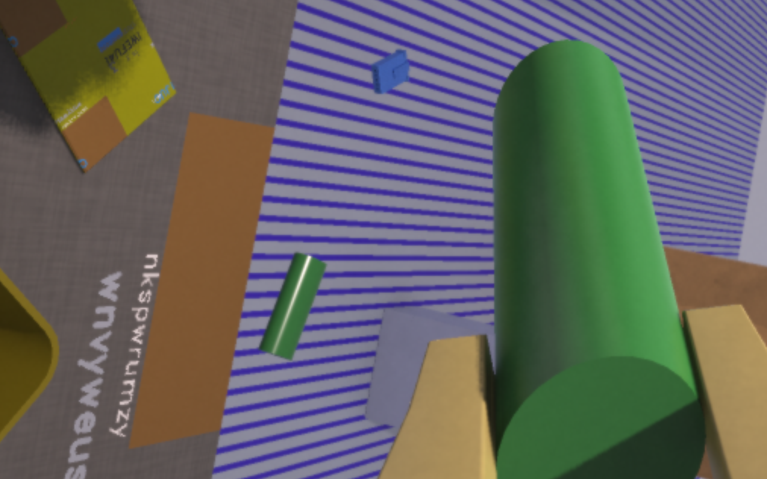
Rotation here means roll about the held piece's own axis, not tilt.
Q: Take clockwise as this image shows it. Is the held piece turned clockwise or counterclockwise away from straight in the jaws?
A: clockwise

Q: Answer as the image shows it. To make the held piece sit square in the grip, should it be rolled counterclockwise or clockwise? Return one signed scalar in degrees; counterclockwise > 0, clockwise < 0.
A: 17.3

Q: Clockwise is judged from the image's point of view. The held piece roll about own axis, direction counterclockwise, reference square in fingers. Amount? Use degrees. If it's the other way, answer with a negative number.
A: -17.3

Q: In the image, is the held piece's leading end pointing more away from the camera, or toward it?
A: away
